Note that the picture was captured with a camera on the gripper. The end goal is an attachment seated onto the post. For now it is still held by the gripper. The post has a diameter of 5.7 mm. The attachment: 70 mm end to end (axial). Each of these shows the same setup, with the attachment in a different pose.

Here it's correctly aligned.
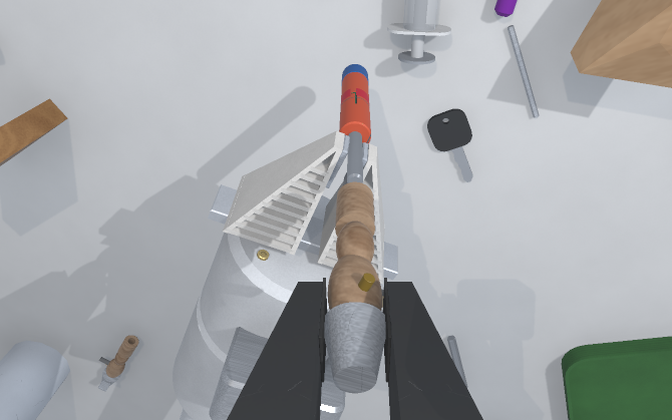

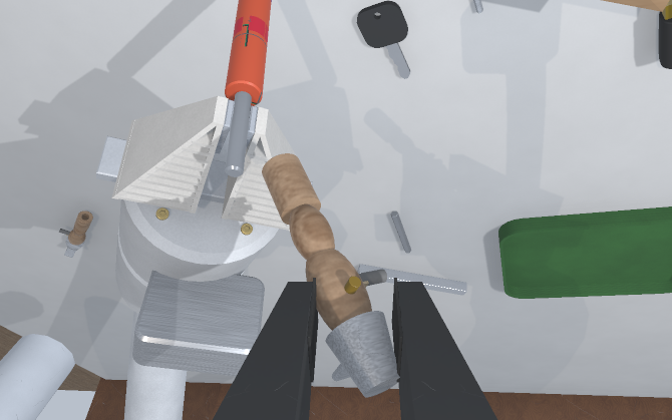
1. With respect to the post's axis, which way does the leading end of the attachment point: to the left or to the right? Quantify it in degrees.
Left, 21°
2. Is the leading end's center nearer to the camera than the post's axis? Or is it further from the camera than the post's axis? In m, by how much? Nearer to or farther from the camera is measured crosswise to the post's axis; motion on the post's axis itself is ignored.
Nearer, 0.009 m
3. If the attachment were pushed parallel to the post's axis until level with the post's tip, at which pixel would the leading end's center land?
(281, 160)
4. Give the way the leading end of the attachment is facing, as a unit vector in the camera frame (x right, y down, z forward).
[-0.41, -0.75, 0.52]
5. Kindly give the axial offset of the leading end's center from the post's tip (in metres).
0.002 m

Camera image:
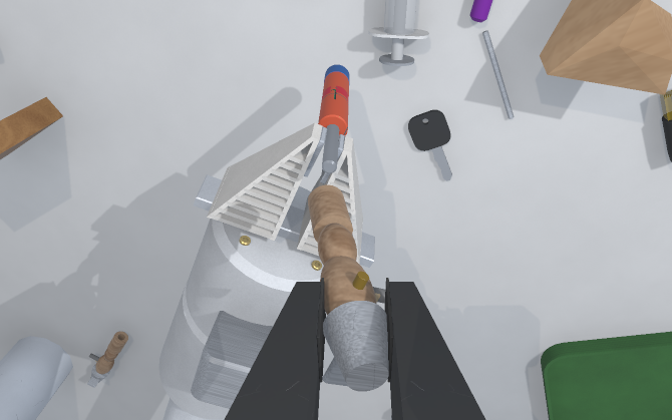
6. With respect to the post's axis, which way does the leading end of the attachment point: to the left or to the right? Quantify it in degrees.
Left, 10°
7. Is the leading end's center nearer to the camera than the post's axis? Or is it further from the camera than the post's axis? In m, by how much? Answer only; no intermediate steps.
Nearer, 0.001 m
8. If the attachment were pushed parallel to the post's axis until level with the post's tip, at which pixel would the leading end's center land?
(328, 164)
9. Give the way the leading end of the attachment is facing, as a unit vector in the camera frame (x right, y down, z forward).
[-0.18, -0.54, 0.82]
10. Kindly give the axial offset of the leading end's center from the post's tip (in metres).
0.024 m
